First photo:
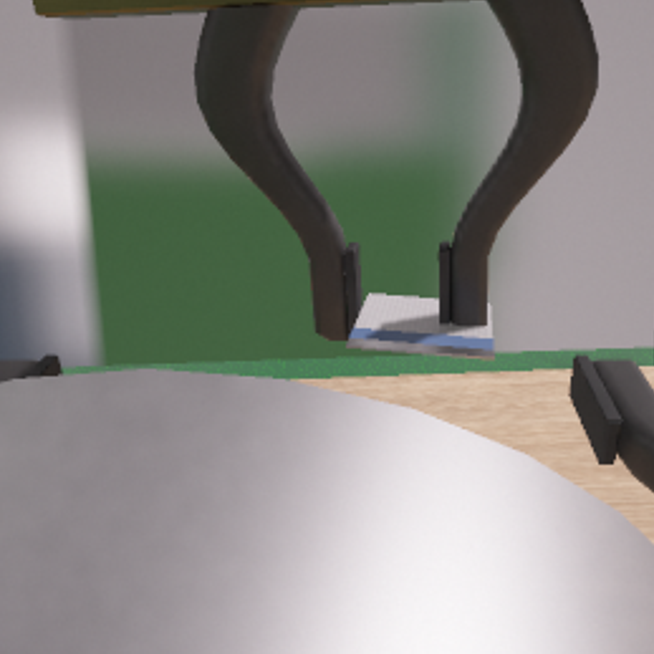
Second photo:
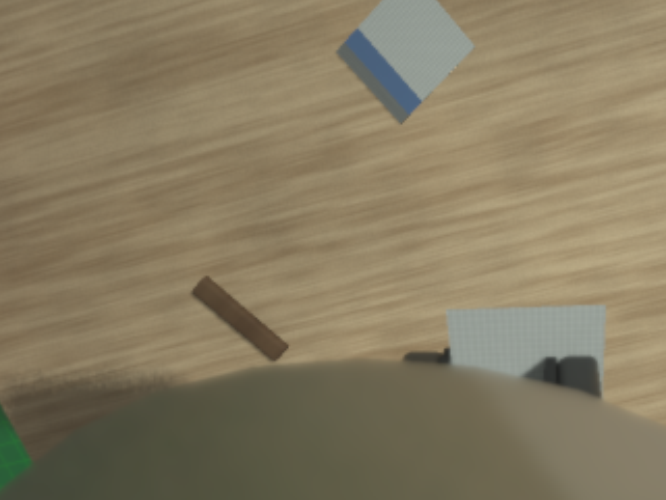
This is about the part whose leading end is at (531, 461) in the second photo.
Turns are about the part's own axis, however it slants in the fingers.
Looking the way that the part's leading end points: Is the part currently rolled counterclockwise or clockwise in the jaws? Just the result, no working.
Counterclockwise
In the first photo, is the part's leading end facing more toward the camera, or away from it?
Toward
